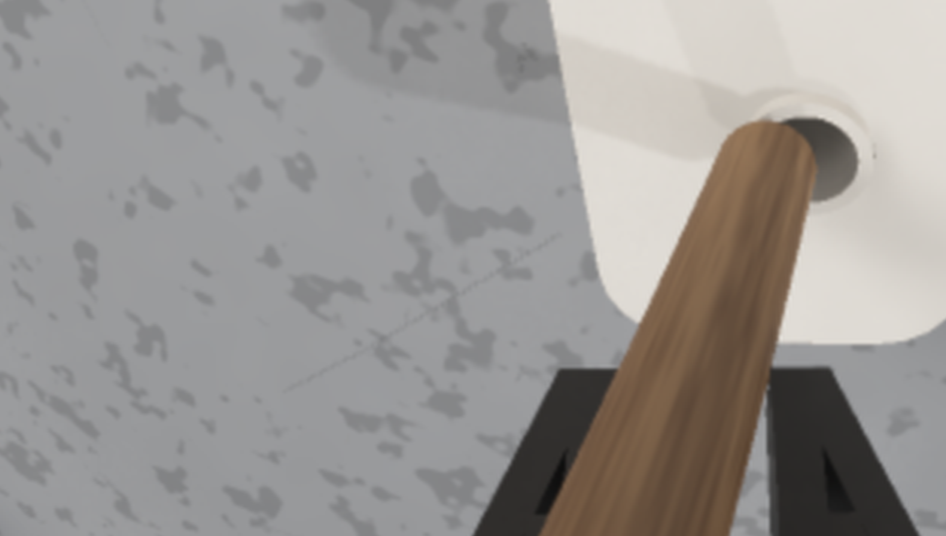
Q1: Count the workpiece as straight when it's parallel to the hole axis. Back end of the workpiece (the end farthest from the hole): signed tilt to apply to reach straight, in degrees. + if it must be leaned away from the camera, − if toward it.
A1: 12°
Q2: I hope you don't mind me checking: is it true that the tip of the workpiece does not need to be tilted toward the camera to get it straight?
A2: No
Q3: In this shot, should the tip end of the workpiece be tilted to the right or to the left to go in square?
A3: It should be tilted to the left.
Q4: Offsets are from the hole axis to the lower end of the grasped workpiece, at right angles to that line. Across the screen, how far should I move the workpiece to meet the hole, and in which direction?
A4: 3.3 mm to the right
